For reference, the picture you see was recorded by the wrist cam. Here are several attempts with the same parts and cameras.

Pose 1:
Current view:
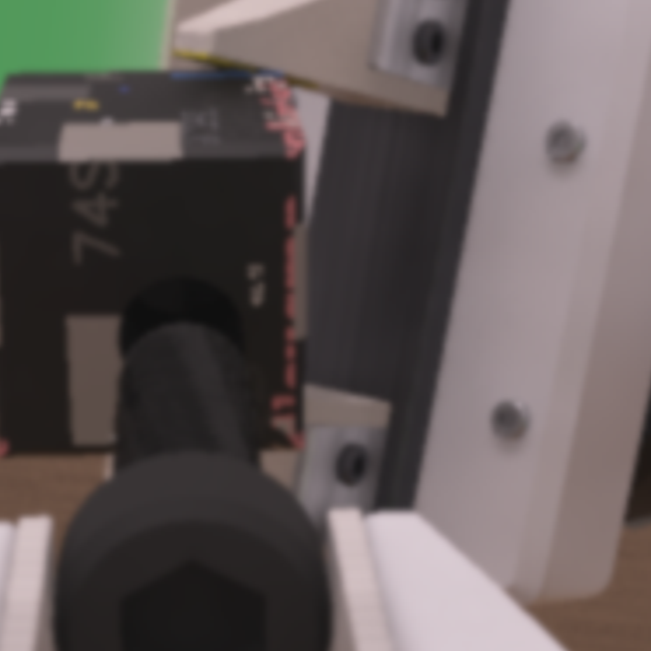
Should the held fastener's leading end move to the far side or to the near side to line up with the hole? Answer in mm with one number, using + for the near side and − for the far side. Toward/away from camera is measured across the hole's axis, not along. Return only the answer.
-0.1

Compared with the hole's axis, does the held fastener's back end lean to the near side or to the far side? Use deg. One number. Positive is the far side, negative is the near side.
0

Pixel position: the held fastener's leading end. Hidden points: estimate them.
(183, 385)

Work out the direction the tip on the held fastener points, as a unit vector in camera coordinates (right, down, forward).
[-0.03, -0.39, 0.92]

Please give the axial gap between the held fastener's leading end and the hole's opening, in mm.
13.5

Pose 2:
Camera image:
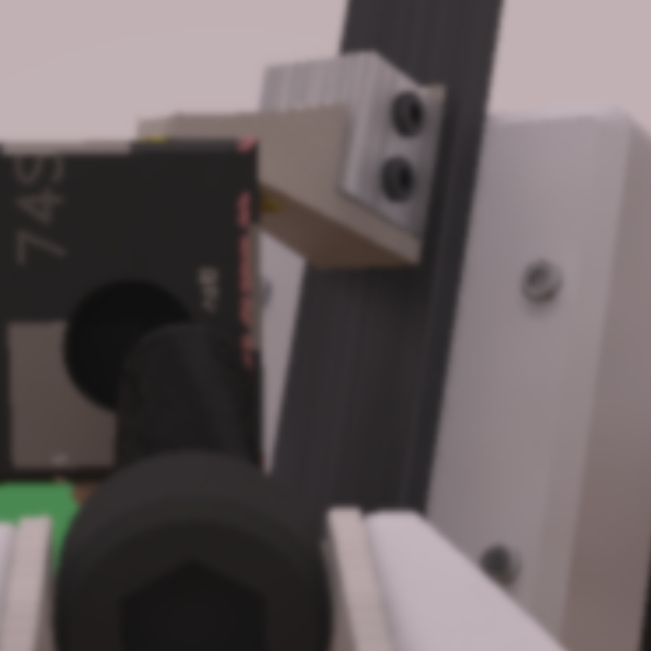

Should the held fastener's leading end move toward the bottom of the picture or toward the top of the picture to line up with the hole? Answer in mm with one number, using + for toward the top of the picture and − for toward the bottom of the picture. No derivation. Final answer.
+3.3

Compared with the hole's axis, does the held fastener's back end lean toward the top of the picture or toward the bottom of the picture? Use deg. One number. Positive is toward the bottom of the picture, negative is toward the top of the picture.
+18

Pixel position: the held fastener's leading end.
(185, 385)

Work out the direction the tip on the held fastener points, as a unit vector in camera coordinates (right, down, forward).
[-0.03, -0.39, 0.92]

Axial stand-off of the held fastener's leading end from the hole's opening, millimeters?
Can't tell exactly when looking along the axis: roughly 0 to 13 mm. A side view would settle it.

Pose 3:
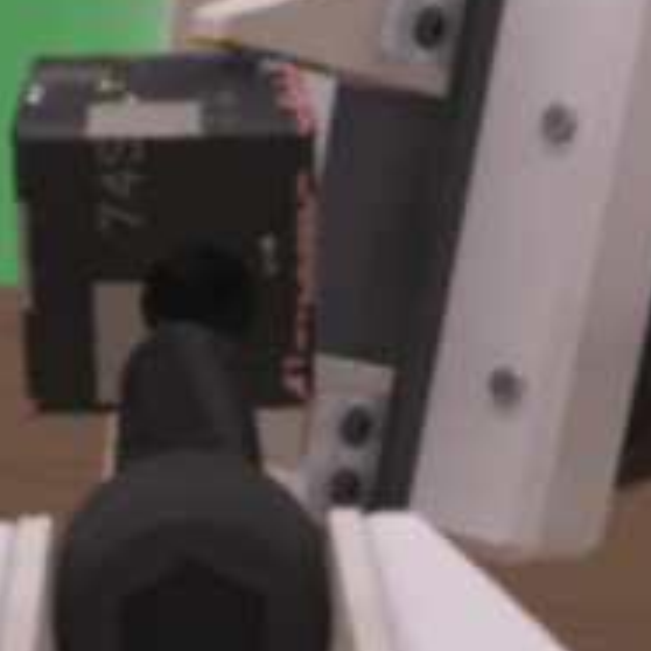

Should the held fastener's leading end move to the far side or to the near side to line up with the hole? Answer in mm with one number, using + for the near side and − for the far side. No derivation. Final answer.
-1.2

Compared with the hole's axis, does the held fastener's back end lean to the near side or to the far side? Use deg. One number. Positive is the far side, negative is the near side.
0

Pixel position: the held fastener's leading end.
(185, 385)

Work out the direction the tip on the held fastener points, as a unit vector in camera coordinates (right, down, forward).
[-0.03, -0.39, 0.92]

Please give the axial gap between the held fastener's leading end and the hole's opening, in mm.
27.5

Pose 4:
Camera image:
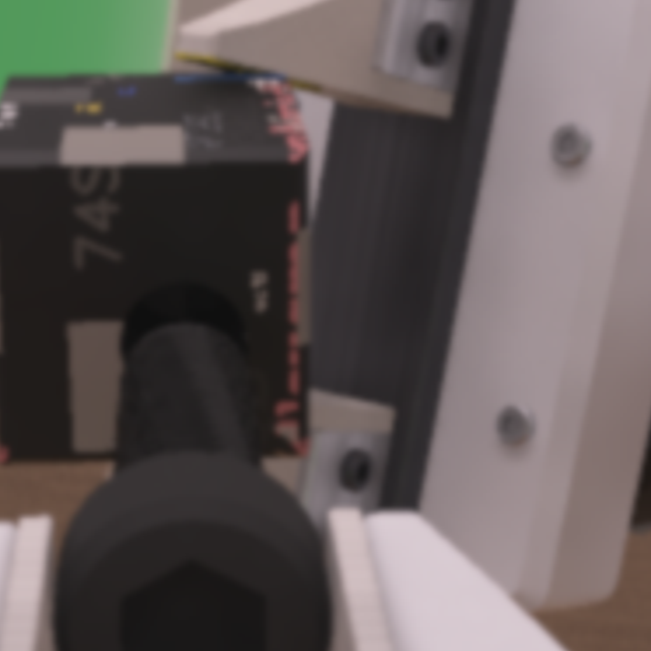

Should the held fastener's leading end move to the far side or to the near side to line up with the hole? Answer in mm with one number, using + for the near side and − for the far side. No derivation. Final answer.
0.0

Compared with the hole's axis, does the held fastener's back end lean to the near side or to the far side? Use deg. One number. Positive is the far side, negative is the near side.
0

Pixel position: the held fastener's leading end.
(185, 385)

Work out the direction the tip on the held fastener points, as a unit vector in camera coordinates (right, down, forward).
[-0.03, -0.39, 0.92]

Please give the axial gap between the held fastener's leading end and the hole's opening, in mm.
11.5

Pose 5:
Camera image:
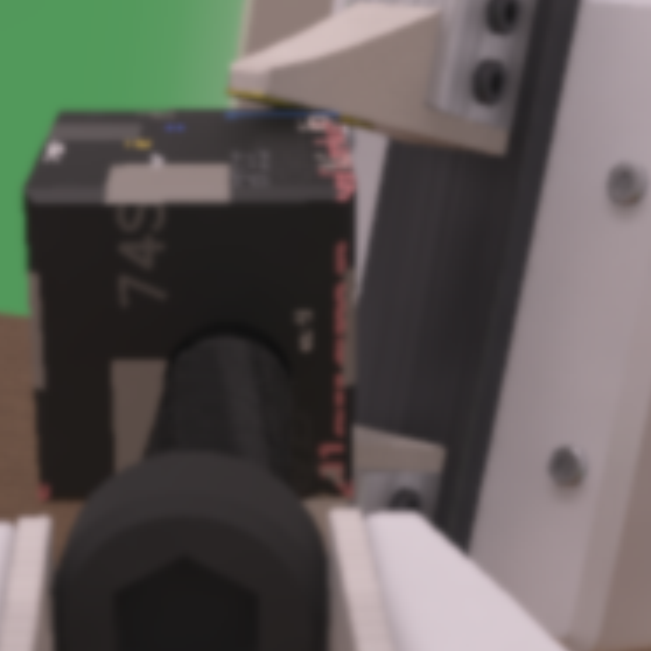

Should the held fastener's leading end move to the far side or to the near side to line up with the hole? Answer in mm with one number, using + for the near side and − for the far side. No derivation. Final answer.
-1.5

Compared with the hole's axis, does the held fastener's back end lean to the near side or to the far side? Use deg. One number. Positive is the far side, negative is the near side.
-1

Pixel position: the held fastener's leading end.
(227, 399)

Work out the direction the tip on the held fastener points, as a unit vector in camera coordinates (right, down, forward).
[0.06, -0.36, 0.93]

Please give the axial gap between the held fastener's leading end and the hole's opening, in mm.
8.6

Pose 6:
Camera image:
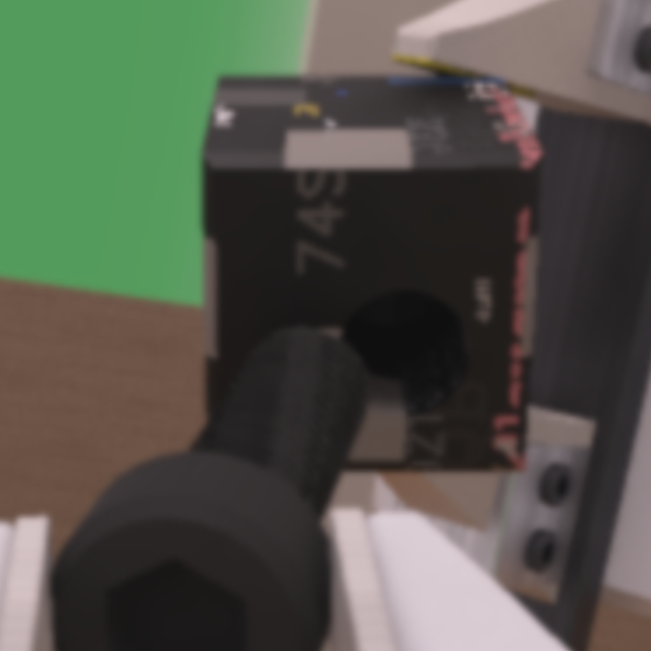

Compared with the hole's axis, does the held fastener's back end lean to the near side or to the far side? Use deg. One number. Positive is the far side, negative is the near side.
-1

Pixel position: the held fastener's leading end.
(305, 389)

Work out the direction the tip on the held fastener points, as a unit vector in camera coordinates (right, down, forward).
[0.21, -0.38, 0.90]

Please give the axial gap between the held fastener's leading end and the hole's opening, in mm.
8.3

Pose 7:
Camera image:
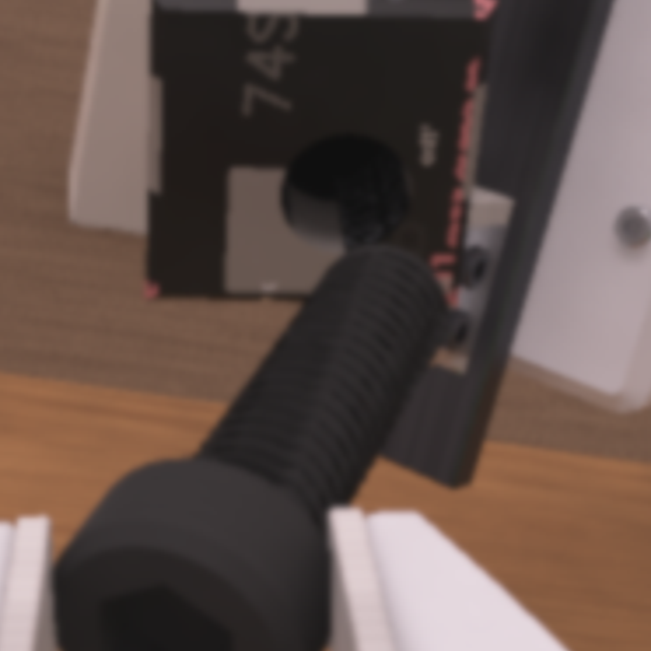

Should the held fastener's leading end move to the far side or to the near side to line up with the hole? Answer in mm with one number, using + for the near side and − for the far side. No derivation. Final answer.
+1.6

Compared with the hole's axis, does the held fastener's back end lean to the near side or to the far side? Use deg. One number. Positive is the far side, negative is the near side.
-5

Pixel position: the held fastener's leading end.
(385, 304)

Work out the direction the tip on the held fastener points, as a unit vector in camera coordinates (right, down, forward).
[0.36, -0.55, 0.76]

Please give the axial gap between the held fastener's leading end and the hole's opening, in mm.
18.0

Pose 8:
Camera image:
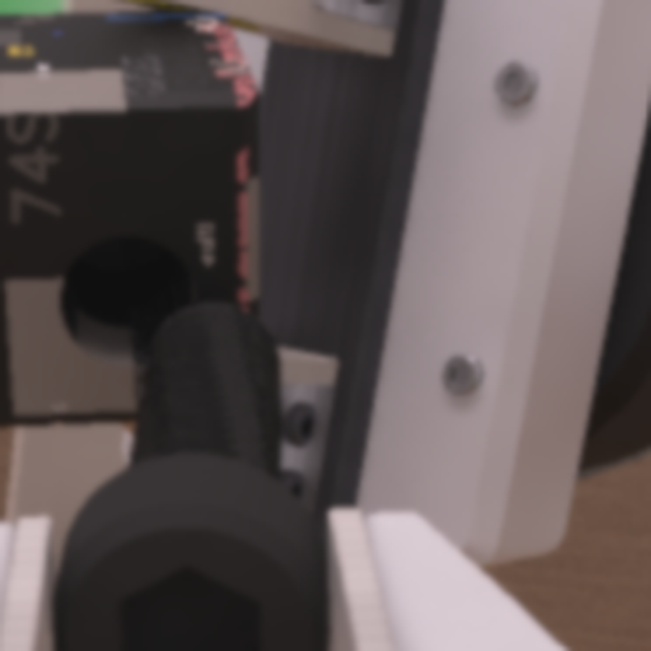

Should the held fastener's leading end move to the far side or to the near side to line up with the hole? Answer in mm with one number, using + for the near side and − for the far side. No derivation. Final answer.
+5.0

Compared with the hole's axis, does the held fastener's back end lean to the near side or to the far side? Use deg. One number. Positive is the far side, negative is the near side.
0

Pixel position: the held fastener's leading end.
(214, 362)

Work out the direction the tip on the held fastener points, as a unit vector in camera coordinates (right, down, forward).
[0.03, -0.44, 0.90]

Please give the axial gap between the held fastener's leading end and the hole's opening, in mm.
5.4
